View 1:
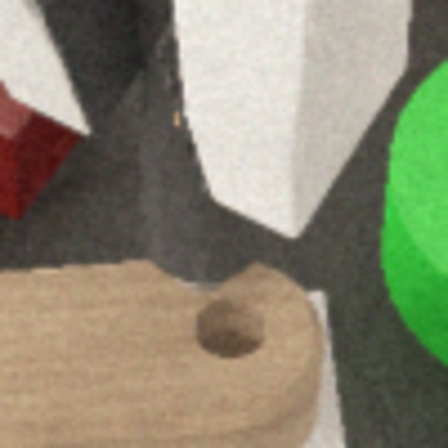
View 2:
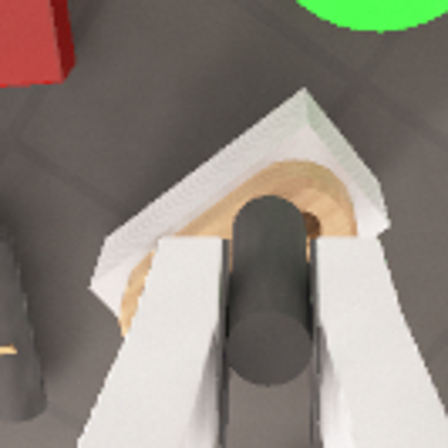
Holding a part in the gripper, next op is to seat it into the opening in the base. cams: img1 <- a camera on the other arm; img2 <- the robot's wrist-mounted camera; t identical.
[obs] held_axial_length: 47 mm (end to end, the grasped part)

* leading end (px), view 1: (203, 269)
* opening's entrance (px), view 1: (230, 328)
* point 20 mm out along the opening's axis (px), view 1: (234, 197)
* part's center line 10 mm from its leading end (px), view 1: (204, 205)
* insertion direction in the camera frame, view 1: [0.04, 0.45, 0.89]
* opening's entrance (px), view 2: (300, 230)
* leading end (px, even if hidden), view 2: (269, 216)
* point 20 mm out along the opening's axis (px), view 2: (303, 279)
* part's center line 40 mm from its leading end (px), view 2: (268, 324)
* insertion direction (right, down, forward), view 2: [0.00, -0.43, 0.91]
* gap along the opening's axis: 1.9 mm
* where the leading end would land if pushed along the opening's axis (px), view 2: (269, 212)
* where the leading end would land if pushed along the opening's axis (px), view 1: (203, 281)
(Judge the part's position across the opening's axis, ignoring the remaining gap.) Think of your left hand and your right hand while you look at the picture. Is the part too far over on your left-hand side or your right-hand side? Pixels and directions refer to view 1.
It's too far over on the left-hand side.
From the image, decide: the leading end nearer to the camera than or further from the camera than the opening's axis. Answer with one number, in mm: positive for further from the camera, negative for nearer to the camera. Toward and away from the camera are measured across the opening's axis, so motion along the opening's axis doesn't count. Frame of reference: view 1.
5.9
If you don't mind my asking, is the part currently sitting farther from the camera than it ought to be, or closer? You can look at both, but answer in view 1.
farther
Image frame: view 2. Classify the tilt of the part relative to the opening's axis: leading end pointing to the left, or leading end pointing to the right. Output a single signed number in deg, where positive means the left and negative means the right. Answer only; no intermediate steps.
0
